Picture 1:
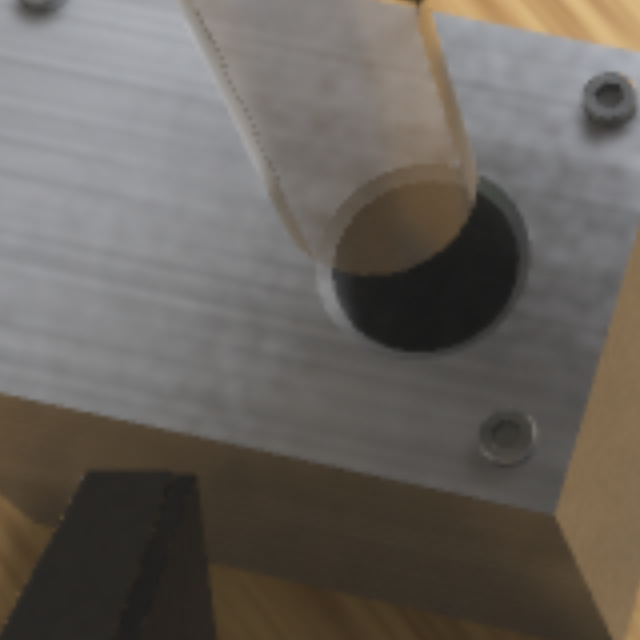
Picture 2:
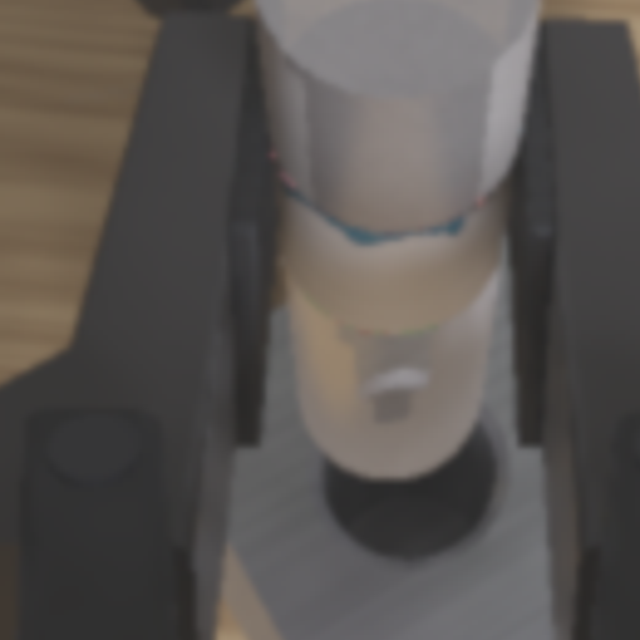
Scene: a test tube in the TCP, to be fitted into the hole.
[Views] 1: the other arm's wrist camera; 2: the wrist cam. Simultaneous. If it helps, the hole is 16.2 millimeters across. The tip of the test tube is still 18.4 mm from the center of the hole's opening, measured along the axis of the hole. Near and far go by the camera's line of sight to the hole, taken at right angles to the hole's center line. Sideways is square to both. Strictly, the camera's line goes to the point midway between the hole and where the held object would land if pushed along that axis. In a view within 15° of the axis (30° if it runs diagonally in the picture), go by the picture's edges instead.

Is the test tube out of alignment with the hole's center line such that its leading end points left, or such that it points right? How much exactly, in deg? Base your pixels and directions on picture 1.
Left, 3°

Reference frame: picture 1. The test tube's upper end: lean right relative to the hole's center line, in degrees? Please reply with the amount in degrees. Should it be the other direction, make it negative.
3

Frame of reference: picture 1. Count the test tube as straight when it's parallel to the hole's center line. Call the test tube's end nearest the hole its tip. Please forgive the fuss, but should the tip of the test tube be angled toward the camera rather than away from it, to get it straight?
No

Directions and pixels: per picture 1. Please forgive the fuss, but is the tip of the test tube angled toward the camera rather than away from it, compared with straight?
Yes

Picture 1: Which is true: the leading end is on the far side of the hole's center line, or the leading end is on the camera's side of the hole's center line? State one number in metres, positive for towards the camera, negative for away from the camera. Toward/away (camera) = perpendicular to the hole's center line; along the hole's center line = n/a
0.002

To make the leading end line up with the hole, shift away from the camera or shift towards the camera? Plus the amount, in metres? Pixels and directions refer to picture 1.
Away, 0.002 m

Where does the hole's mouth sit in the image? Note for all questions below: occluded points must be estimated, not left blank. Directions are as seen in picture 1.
(423, 260)

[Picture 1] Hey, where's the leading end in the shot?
(379, 191)

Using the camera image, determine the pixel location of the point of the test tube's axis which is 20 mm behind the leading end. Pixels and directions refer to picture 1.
(328, 58)

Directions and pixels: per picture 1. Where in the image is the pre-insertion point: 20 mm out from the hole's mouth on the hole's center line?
(374, 158)

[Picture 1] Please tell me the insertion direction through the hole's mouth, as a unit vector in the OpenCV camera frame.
[0.02, 0.37, 0.93]

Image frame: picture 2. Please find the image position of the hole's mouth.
(409, 467)

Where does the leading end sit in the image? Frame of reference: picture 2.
(390, 389)

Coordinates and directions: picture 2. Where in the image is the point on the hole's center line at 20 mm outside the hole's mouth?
(408, 398)

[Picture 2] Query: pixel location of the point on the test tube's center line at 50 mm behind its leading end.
(394, 186)

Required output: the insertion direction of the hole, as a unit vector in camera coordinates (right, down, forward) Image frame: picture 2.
[-0.05, 0.52, 0.85]

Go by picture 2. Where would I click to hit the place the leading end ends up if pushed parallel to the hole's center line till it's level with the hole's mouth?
(392, 453)

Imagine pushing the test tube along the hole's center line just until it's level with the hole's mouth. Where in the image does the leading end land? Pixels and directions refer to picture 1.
(424, 282)

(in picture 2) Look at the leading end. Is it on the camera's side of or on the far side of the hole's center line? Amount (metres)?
Far side, 0.001 m

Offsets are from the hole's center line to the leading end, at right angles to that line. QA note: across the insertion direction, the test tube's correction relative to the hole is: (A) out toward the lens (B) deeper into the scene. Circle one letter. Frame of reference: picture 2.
A

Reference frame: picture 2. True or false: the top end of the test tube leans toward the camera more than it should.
True

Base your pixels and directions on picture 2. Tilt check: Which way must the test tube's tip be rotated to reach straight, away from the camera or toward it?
The tip must be rotated 3° toward the camera.
